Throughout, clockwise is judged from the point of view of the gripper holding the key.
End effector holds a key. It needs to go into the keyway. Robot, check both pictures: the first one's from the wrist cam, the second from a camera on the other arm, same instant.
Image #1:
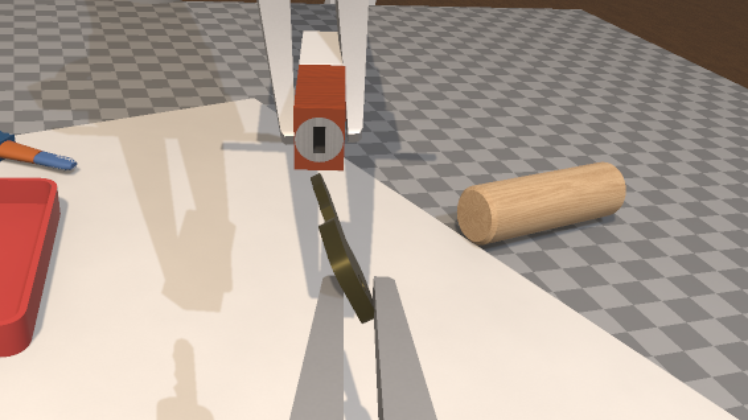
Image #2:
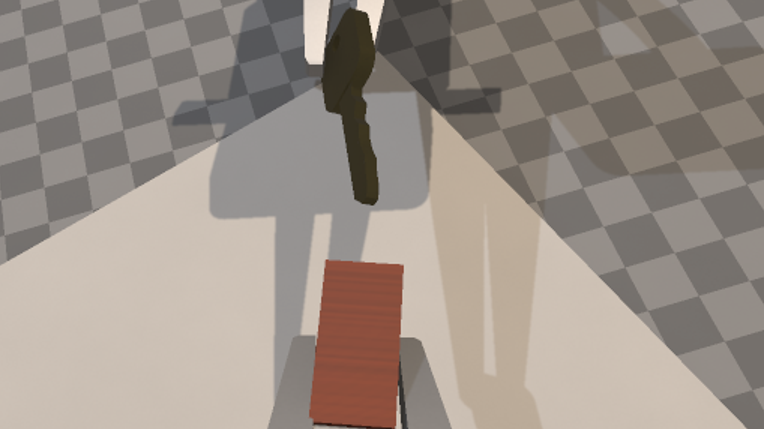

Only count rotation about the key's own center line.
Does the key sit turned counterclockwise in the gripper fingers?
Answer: Yes
